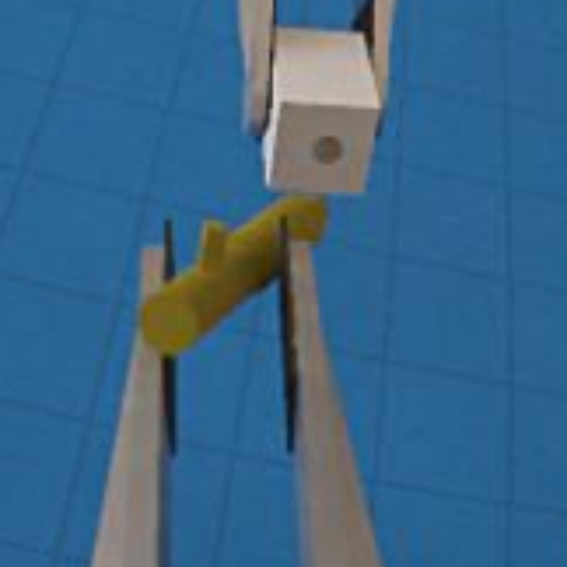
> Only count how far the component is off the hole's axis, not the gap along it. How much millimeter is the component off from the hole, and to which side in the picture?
2.6 mm to the left
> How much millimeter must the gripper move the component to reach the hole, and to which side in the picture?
2.6 mm to the right
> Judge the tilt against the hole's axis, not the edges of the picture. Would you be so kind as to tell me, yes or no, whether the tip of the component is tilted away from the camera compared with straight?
Yes
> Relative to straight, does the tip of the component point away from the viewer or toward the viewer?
away
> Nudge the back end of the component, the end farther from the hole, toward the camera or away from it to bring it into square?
Away from it
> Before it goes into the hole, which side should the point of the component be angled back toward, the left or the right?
It should be angled back toward the left.
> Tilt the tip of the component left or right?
Left
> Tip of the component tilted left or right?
Right
